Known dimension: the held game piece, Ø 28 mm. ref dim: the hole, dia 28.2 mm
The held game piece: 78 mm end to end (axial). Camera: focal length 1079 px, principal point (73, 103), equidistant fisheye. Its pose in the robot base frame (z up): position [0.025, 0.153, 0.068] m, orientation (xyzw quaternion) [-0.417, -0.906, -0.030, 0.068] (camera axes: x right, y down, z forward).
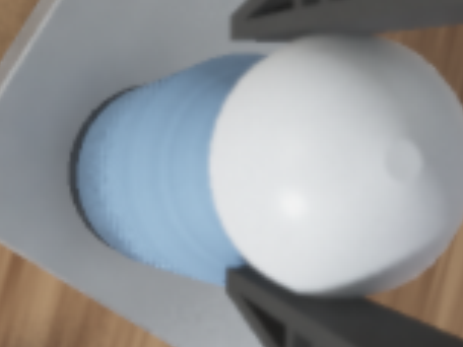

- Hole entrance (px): (156, 172)
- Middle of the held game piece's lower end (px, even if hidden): (167, 175)
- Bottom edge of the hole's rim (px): (155, 259)
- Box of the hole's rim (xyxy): [68, 83, 240, 258]
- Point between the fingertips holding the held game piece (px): (259, 154)
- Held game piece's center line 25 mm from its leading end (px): (216, 172)
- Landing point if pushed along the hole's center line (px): (155, 172)
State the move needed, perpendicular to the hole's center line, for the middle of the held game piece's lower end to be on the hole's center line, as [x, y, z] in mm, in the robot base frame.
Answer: [0.0, 0.0, 0.0]
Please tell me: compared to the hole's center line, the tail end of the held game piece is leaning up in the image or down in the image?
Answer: Up
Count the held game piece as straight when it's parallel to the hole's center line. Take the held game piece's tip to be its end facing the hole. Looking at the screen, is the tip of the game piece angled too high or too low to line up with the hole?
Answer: Too low
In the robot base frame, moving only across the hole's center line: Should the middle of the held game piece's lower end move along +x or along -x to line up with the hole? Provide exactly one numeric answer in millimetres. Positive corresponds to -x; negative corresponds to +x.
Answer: 0.0
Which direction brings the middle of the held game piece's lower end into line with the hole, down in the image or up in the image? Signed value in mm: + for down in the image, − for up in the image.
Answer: 0.0
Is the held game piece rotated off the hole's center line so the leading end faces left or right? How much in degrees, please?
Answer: 1° left
